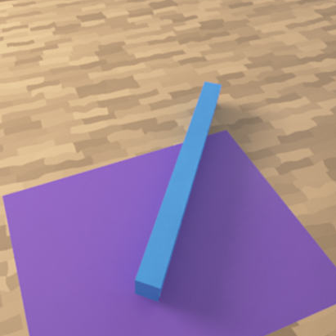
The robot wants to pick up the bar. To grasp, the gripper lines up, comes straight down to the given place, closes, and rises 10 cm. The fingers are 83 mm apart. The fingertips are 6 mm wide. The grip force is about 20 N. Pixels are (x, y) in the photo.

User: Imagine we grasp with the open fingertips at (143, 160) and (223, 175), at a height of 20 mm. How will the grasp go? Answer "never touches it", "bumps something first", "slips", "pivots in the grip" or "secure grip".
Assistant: secure grip
